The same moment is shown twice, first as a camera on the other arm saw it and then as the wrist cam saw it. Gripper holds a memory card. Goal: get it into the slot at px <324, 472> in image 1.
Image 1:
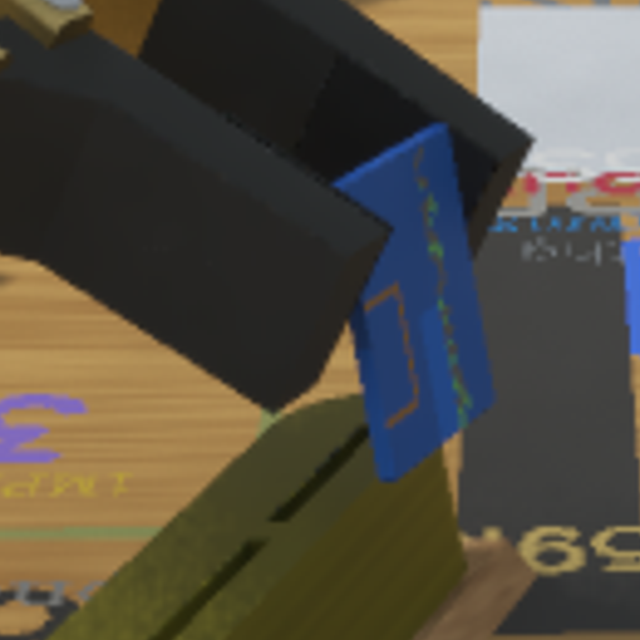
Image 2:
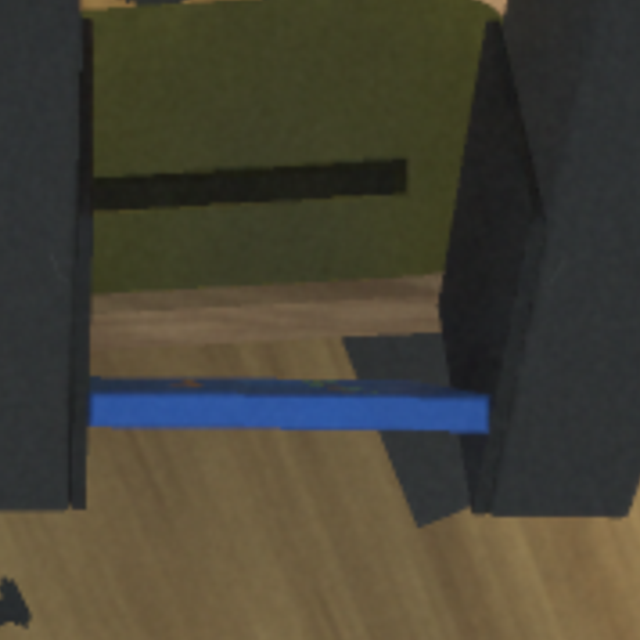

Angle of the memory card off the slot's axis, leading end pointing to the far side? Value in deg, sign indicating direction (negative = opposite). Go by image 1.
-3.5

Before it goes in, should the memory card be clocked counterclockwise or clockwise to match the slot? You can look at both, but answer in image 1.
counterclockwise

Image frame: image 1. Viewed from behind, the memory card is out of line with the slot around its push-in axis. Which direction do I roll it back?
Counterclockwise

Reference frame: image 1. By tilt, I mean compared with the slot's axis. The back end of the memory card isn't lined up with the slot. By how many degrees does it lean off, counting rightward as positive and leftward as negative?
+1.6°

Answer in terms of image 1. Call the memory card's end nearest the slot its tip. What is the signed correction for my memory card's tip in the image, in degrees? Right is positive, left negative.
1.6°

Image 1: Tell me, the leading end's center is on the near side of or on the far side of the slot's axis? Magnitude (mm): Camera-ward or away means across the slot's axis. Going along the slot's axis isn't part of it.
near side, 7 mm

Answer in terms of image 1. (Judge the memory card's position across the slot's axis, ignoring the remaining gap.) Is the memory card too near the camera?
Yes

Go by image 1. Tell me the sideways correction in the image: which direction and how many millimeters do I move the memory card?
Left, 13 mm

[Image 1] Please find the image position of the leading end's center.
[439, 441]

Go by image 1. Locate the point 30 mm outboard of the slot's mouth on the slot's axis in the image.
[265, 216]

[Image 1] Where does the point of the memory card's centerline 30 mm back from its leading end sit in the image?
[390, 173]

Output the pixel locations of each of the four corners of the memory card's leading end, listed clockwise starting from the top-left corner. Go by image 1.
[379, 482], [479, 403], [496, 403], [396, 482]

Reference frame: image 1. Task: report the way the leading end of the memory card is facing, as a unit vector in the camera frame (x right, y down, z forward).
[0.15, 0.93, 0.34]

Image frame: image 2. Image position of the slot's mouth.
[241, 186]

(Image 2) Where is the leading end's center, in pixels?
[245, 392]

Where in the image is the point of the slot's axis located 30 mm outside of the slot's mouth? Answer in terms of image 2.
[248, 163]

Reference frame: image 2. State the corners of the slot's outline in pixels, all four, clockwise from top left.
[77, 178], [407, 158], [408, 193], [78, 212]

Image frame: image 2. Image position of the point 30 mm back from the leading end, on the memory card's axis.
[285, 410]

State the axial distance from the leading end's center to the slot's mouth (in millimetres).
4 mm

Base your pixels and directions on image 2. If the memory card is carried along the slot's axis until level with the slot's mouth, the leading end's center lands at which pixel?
[244, 390]

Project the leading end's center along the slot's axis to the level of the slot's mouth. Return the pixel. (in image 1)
[445, 471]
